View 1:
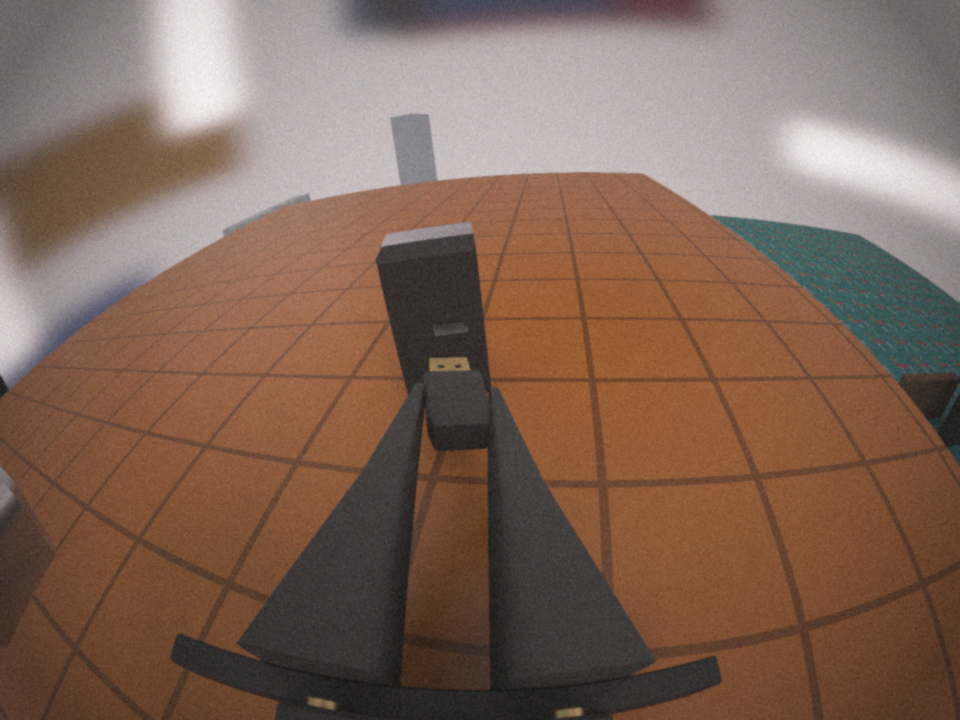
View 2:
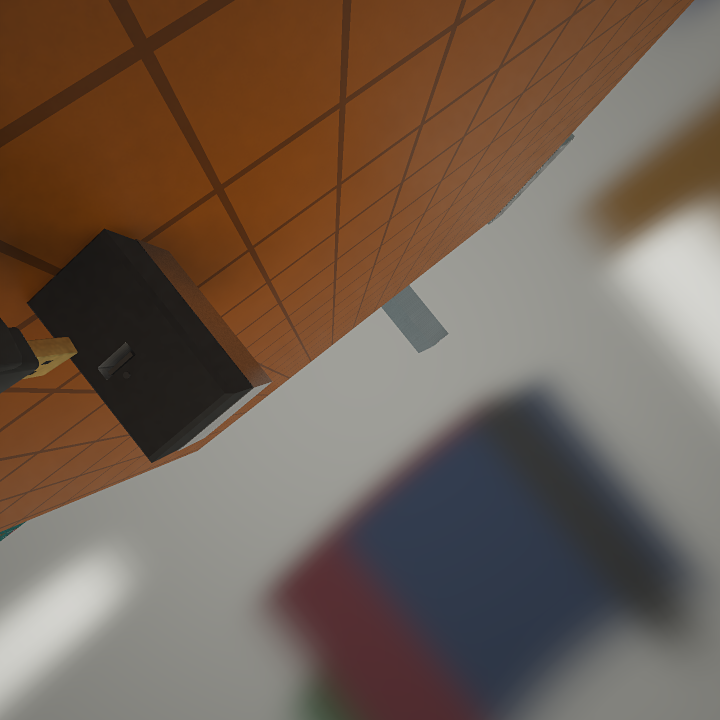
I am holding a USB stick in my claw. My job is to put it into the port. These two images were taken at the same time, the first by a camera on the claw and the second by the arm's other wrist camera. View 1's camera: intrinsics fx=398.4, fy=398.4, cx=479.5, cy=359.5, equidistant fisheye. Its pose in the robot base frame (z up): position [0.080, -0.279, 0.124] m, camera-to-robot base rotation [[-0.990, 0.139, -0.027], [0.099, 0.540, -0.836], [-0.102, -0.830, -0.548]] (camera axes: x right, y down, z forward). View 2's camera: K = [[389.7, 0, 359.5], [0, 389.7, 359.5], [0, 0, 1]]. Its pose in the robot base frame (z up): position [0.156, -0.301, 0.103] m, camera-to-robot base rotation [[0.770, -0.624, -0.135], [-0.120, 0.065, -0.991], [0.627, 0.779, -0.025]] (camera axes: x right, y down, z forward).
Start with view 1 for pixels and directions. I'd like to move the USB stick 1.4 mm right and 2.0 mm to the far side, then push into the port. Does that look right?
Not yet. That move goes the wrong way. Swing the USB stick's tail end 5° left and 3° to the far side, pivoting on its tip. Roll it 10° counterclockwise, as seen from its tail end. Shift the USB stick 1.4 mm right and 2.0 mm to the near side. Then push it straight in.
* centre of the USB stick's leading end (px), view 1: (447, 363)
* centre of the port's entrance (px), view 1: (450, 328)
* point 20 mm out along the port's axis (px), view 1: (452, 357)
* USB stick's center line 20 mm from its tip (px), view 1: (454, 399)
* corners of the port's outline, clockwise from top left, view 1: (433, 324), (466, 320), (468, 331), (435, 336)
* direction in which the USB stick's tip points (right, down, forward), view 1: [-0.16, -0.50, 0.85]
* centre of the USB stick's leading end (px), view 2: (56, 356)
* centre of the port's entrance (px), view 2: (116, 361)
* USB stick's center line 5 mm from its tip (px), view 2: (36, 358)
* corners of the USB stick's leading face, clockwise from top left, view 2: (34, 359), (69, 336), (78, 352), (43, 375)
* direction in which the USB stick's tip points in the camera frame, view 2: [0.15, -0.14, 0.98]
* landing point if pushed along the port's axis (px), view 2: (116, 353)
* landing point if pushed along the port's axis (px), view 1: (447, 333)
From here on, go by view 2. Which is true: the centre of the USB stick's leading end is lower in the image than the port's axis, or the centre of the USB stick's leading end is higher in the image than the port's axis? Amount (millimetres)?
2.5 mm higher
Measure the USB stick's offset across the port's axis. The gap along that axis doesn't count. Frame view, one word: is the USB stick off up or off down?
up
